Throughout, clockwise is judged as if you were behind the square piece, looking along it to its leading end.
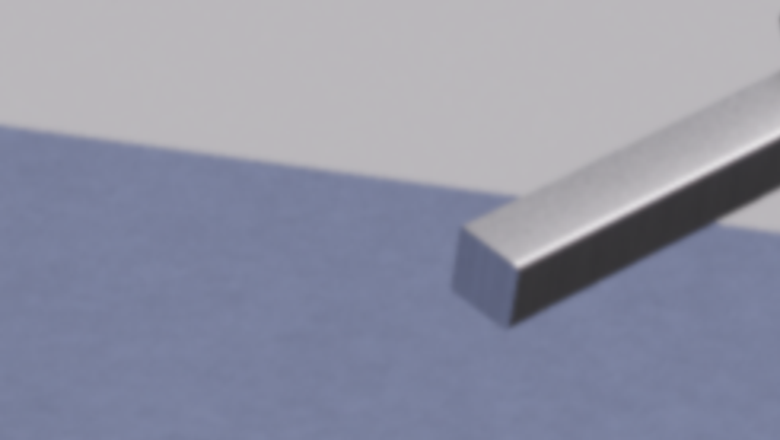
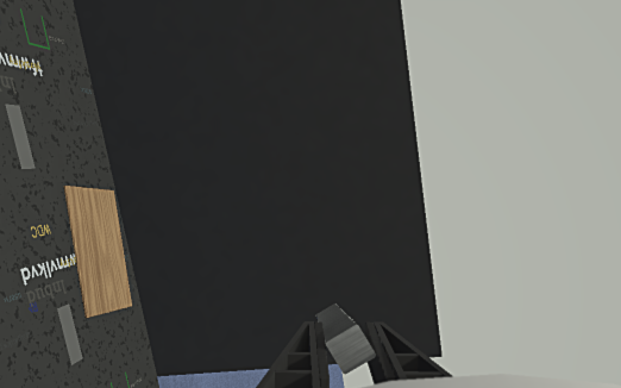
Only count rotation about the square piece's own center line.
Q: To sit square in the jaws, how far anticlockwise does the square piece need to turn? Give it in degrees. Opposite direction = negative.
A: -31

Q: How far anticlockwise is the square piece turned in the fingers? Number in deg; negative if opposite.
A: 31
